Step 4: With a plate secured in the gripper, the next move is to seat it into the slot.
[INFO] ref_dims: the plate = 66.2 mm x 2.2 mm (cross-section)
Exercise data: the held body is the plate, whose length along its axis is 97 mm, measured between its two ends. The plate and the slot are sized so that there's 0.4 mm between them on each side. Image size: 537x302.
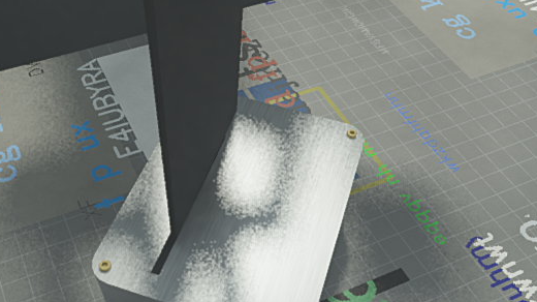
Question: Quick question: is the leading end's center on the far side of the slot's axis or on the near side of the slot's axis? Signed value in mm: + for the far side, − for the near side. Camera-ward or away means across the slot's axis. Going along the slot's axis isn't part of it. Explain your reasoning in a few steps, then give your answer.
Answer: Leading end at (206, 168), slot at (191, 198)
Gap along the axis ≈ 0.9 mm
Pushed straight in, it lands at (206, 170)
Its miss has a component of 27.7 px to the far side
Scale that way ≈ 2.12 px/mm
Offset = 27.7 / 2.12 = 13.1 mm
Answer: +13.1
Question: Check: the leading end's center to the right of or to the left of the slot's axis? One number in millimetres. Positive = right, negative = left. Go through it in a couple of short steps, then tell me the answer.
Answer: Leading end at (206, 168), slot at (191, 198)
Gap along the axis ≈ 0.9 mm
Pushed straight in, it lands at (206, 170)
Its miss has a component of 15.7 px right
Scale that way ≈ 2.73 px/mm
Offset = 15.7 / 2.73 = 5.8 mm
Answer: +5.8
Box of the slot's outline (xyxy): [150, 133, 226, 275]
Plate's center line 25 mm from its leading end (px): (206, 116)
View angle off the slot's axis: 39°
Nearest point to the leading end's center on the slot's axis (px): (191, 196)
